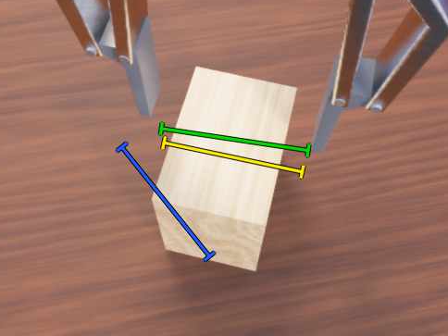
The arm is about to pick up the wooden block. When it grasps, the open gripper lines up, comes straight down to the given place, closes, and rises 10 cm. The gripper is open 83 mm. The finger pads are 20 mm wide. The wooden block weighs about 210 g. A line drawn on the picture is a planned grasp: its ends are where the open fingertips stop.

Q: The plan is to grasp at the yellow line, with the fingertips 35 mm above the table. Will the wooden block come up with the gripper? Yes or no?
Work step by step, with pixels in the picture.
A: Open fingertips: (164, 142) and (302, 171)
Way in: clear.
The fingers overlap it by 43 mm from their tips.
Width at the pads: 55 mm
Once gripped, the pads press on it head-on.
Weight: about 210 g
Center of mass: (227, 173), 13 mm horizontally from the middle of where it's gripped
The pads can hold that.
Answer: Yes
